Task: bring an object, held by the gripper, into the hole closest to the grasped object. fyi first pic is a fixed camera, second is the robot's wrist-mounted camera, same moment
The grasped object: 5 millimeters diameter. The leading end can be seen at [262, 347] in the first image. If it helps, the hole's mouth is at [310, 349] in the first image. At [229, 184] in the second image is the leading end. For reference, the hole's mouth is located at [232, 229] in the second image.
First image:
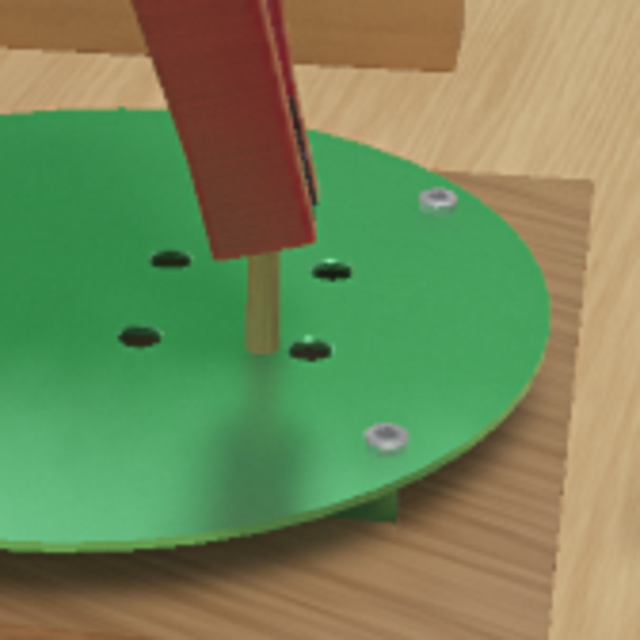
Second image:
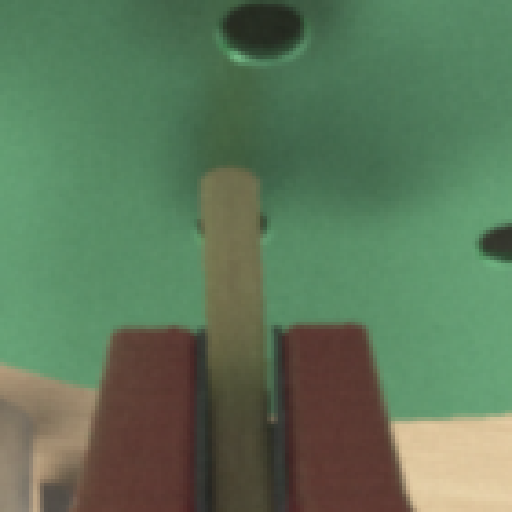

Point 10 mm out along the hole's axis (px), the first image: [311, 291]
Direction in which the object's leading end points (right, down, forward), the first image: [0.02, 0.88, 0.48]
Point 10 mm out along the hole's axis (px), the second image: [232, 322]
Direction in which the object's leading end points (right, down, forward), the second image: [-0.05, -0.89, 0.46]
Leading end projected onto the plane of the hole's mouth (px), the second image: [229, 182]
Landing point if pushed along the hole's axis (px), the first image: [262, 348]

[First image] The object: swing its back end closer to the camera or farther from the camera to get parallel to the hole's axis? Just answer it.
Closer

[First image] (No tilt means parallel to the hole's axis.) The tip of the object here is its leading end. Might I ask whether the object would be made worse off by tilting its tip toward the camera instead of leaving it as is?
Yes

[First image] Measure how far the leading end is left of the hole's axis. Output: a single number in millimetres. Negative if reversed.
7

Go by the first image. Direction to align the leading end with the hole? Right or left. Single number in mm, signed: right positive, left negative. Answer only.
7
